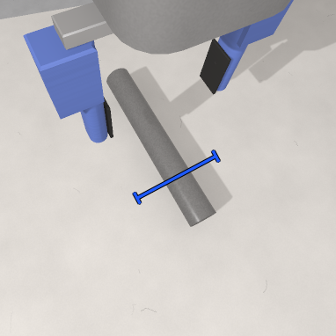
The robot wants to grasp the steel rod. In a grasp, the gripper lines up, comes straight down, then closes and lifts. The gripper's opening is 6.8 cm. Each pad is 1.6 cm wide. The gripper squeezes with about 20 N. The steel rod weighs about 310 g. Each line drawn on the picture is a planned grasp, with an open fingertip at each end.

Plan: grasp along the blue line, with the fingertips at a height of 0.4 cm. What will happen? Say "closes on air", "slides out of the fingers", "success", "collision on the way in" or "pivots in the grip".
success
